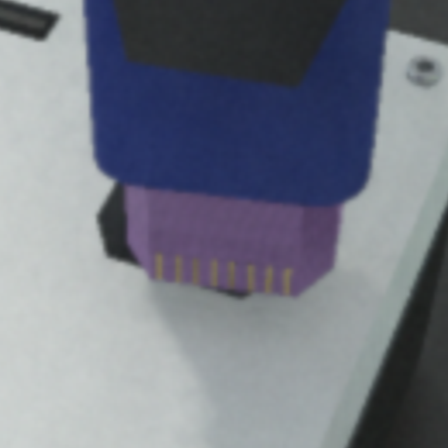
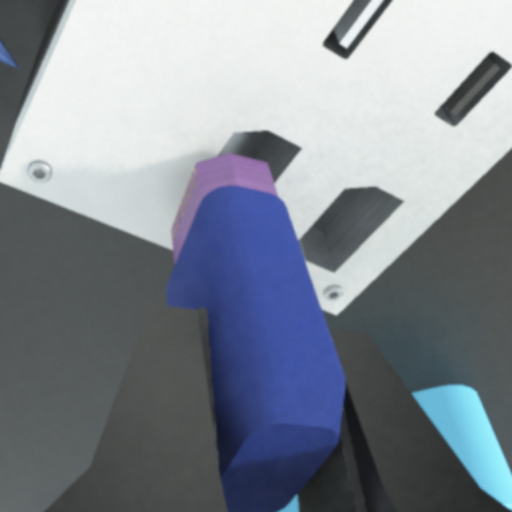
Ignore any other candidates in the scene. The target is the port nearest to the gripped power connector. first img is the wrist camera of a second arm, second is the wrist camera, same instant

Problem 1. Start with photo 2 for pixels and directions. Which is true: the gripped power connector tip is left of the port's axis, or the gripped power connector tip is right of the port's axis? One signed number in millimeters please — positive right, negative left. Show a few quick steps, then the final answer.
Tip at (214, 203), port at (240, 178)
Gap along the axis ≈ 2.9 mm
Pushed straight in, it lands at (213, 193)
Its miss has a component of 28.1 px left
Scale that way ≈ 5.72 px/mm
Offset = 28.1 / 5.72 = 4.9 mm
Answer: -4.9

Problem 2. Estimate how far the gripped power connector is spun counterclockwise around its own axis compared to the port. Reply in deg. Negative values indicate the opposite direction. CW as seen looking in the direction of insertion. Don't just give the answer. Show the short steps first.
Across its tip, its midline runs from (182, 196) to (244, 209)
Matched to the port, that would run from (185, 191) to (241, 214)
So it's rolled about 11° counterclockwise
Answer: 11

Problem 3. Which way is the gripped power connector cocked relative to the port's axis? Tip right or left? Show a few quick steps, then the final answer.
Tip at (214, 203)
50 mm back along its center line: (266, 463)
If it were straight, that would be at (236, 470)
The difference has a component of 30.6 px right
At about 8.7 px/mm, that's 30.6 / 8.7 = 3.5 mm
Its tail end leans asin(3.5 / 50) = 4° that way, so its tip points left
Answer: Left

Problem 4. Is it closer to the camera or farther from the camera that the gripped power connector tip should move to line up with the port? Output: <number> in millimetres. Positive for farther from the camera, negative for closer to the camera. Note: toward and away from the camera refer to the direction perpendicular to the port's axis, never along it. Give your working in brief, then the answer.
Photo 2: tip at (214, 203), port at (240, 178)
Photo 1: tip at (232, 249), port at (194, 237)
Let g be the gap along the axis, d the offset away from photo 2's camera, and s the offset to the right in photo 2
s ≈ -4.9 mm
In photo 2 it looks 3.5 mm out along the axis: 0.59 g + 0.81 d + 0.03 s = 3.5
In photo 1 it looks 3.8 mm across the axis (right is positive): 0.95 d - 0.3 s = 3.8
Solving: g = 2.8 mm, d = 2.5 mm
Answer: -2.5
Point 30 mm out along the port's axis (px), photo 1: (204, 3)
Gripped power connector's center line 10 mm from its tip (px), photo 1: (233, 173)
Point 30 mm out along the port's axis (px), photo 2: (257, 305)
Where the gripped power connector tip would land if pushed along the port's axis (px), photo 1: (230, 268)
